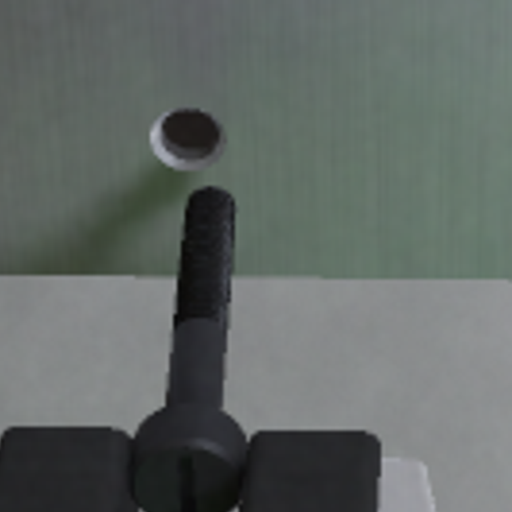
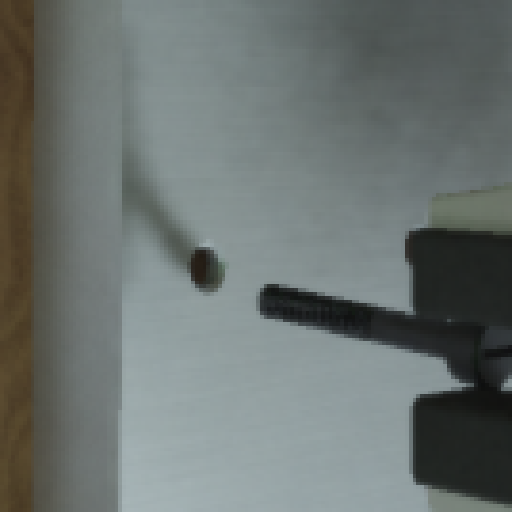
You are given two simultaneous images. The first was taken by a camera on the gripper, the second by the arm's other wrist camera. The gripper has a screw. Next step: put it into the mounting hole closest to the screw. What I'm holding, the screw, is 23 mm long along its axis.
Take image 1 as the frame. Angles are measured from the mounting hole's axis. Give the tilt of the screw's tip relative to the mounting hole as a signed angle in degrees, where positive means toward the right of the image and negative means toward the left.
-3°
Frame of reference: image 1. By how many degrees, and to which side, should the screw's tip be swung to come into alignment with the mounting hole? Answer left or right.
3 degrees, right
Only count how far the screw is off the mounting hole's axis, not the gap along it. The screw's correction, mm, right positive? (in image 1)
-2.1 mm
